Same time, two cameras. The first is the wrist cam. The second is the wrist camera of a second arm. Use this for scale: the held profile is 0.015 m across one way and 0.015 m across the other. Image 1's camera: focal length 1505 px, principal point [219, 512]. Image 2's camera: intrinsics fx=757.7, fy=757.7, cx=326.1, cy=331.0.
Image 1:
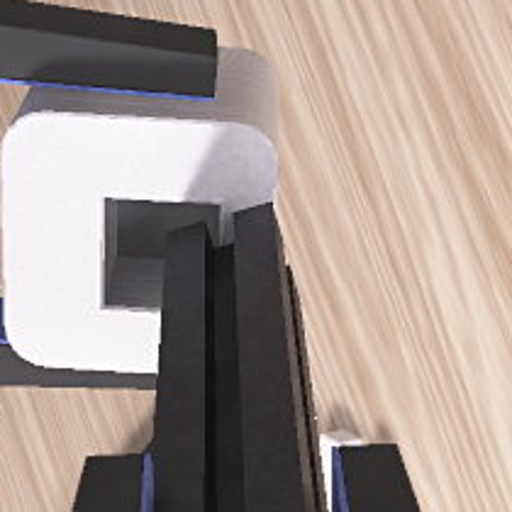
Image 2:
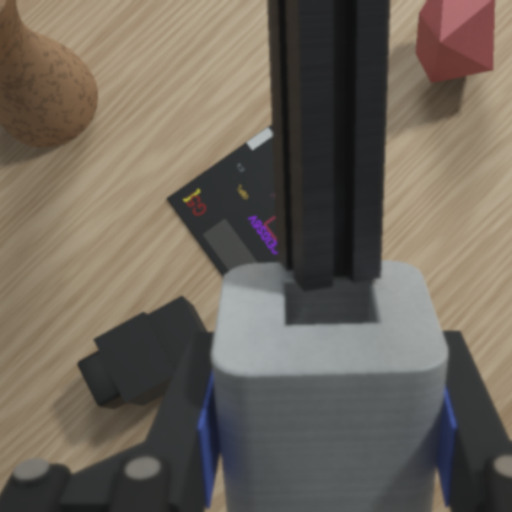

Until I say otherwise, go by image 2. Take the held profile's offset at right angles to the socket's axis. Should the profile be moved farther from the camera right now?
No
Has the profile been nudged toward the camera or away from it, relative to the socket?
Away from it
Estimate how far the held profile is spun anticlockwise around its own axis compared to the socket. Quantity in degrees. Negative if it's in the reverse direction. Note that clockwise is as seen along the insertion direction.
+19
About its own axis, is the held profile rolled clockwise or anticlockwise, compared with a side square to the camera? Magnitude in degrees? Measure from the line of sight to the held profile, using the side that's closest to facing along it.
anticlockwise, 22 deg
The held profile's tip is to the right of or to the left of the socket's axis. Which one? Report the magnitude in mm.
left, 0.2 mm
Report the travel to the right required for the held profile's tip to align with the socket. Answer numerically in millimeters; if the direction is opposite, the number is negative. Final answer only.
+0.2
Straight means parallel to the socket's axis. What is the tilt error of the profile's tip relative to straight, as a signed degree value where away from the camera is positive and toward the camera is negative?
-2°
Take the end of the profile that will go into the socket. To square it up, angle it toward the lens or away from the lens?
Away from the lens
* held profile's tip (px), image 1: [234, 265]
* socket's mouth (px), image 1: [160, 257]
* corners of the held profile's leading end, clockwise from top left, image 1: [166, 231], [272, 201], [300, 299], [198, 327]
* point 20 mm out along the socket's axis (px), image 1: [150, 313]
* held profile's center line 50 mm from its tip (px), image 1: [240, 432]
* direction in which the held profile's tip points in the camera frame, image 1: [-0.01, -0.51, 0.86]
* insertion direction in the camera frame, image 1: [0.03, -0.51, 0.86]
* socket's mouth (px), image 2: [329, 300]
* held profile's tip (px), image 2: [327, 268]
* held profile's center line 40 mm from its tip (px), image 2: [326, 43]
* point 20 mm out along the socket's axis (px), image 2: [329, 192]
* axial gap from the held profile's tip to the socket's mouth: 0.9 mm
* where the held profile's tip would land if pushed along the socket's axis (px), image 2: [327, 273]
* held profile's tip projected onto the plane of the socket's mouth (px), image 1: [234, 263]
